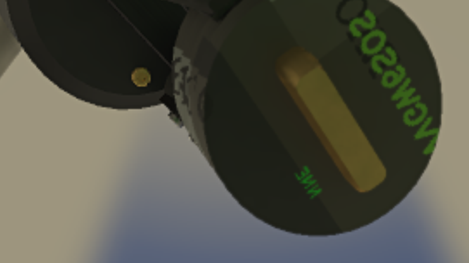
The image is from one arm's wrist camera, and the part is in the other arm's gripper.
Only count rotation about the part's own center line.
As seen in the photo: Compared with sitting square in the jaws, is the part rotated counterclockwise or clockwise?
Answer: Clockwise
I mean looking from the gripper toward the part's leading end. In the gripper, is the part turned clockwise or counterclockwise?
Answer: Counterclockwise
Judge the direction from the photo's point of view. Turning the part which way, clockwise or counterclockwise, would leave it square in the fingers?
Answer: Counterclockwise
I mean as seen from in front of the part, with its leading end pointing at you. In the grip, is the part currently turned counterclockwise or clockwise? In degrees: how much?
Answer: Clockwise, 7°
